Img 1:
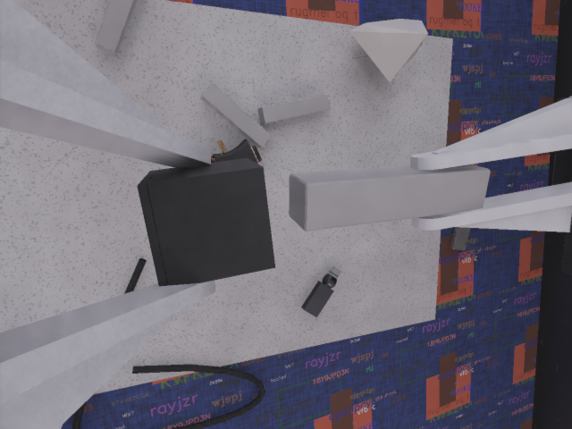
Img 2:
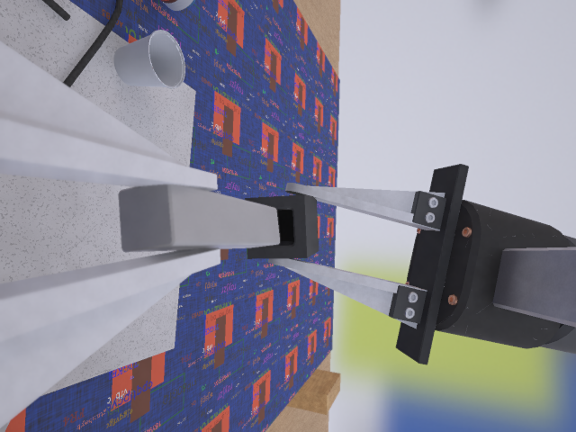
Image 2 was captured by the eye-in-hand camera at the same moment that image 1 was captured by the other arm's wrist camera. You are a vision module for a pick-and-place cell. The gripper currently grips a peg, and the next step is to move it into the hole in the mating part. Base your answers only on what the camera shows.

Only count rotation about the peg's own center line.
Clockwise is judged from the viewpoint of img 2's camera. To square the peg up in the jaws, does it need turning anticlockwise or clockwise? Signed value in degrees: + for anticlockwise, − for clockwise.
-6
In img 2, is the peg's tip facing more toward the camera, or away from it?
away
